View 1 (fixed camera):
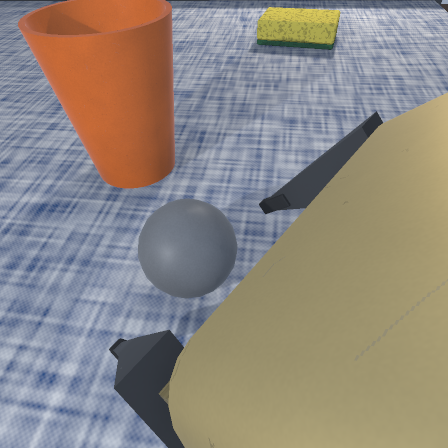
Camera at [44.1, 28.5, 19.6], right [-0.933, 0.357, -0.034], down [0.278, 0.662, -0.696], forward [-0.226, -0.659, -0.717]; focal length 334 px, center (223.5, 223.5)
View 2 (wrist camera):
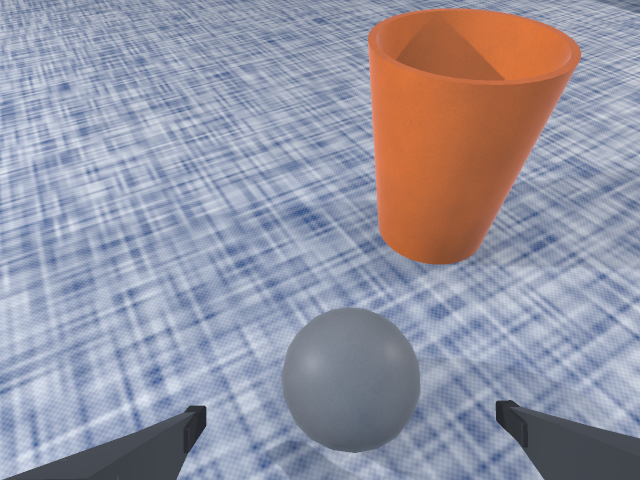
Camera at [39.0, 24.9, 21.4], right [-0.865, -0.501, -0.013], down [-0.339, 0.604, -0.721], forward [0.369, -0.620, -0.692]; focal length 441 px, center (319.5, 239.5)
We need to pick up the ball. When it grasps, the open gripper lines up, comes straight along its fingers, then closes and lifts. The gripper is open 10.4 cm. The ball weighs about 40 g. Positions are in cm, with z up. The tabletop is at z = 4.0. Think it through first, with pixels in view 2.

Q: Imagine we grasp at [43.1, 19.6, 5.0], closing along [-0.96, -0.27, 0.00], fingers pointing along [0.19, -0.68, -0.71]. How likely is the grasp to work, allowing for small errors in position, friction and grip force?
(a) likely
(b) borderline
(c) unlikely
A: Open fingertips: [173, 403] and [446, 474]
Their height above the table: 1.0 cm
Way in: clear.
The fingers overlap it by 0.9 cm from their tips.
They only catch its edge, so the first finger pushes it aside.
Answer: c
